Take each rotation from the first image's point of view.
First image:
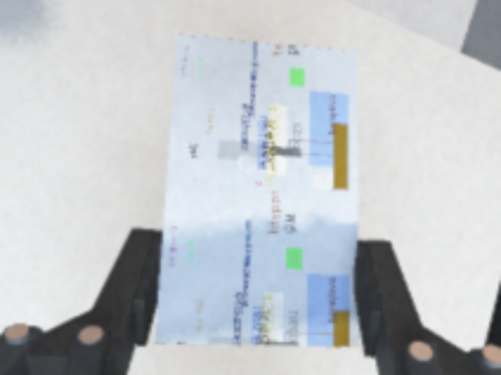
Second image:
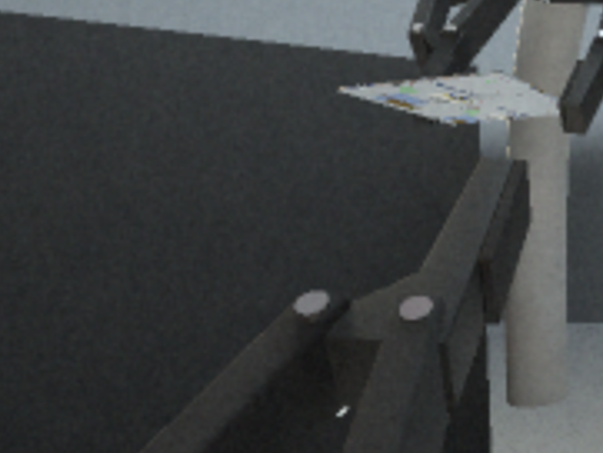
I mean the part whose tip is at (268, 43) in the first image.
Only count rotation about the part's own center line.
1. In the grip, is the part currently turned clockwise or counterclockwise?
clockwise

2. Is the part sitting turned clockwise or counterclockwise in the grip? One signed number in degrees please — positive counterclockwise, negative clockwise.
-8

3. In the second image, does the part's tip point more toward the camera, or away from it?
toward

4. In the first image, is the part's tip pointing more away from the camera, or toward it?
away
